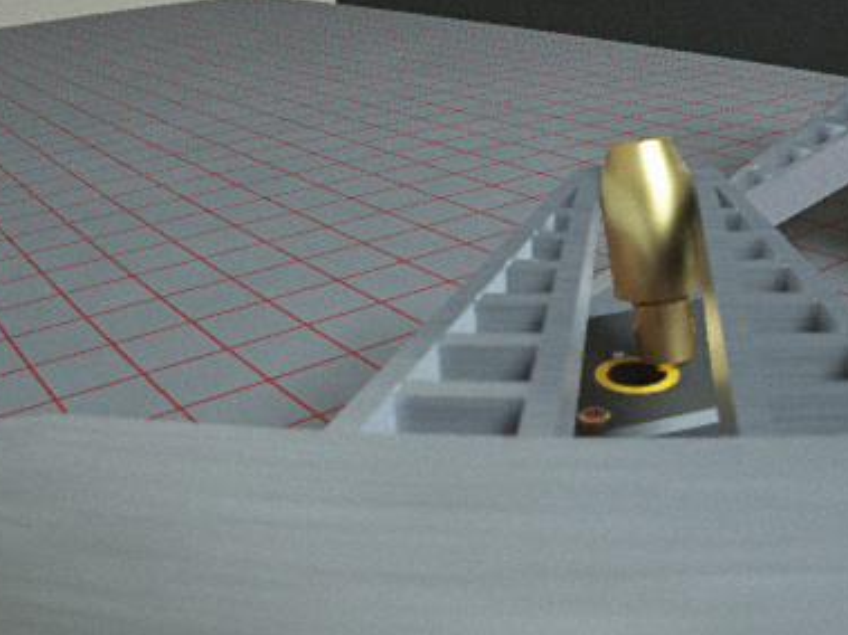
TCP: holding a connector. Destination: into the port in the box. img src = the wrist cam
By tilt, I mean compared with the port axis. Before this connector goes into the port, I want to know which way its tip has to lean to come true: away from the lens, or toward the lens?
Away from the lens
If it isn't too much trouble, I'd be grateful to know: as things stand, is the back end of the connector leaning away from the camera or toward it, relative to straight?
Away
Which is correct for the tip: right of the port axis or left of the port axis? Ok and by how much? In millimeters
Right, 6.0 mm
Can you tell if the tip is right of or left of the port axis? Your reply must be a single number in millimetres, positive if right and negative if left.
+6.0
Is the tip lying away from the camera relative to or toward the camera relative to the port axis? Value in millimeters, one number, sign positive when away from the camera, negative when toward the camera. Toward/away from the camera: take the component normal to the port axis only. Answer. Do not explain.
-0.2
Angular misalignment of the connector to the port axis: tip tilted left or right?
Right
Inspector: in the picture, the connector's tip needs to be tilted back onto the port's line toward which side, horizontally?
Left
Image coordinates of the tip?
(669, 364)
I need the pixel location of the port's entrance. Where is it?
(636, 374)
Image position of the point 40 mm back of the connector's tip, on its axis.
(639, 147)
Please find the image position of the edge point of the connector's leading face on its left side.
(649, 366)
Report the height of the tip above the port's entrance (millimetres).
2.1 mm
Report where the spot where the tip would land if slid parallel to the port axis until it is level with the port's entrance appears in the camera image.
(669, 374)
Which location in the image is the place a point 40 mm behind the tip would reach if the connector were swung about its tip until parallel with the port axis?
(670, 151)
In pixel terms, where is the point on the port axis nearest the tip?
(636, 363)
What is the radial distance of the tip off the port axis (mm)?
6.0 mm
